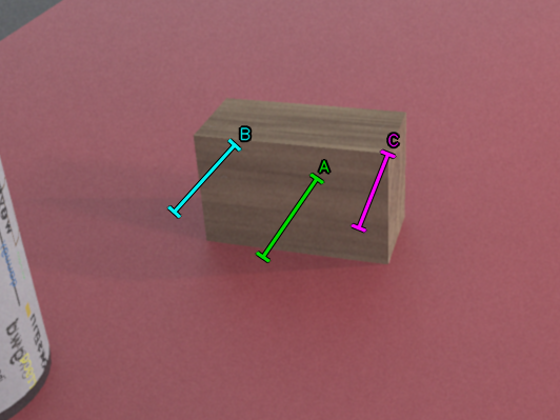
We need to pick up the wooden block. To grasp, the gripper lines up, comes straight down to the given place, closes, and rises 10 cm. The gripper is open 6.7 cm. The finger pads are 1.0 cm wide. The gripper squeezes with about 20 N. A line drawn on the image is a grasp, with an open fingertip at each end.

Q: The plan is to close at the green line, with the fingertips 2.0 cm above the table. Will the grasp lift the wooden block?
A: No
